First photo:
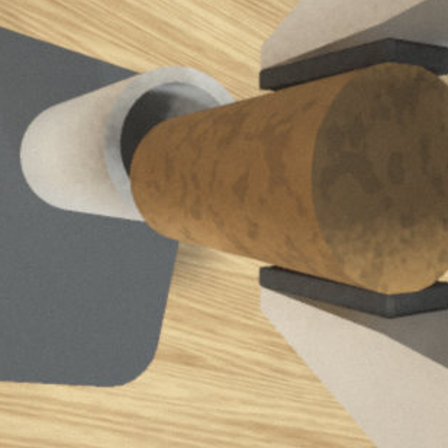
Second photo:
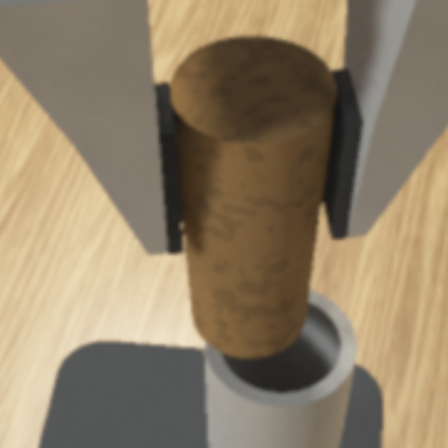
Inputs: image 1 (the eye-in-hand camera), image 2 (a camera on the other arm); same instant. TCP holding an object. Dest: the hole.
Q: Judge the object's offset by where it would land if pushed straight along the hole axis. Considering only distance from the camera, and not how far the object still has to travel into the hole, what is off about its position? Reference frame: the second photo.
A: It is too far from the camera
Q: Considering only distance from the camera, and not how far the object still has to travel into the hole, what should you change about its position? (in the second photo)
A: Move it closer to the camera
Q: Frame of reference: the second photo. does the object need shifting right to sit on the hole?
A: yes
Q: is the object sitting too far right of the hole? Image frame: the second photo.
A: no
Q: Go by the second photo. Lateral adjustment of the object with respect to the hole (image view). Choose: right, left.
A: Right
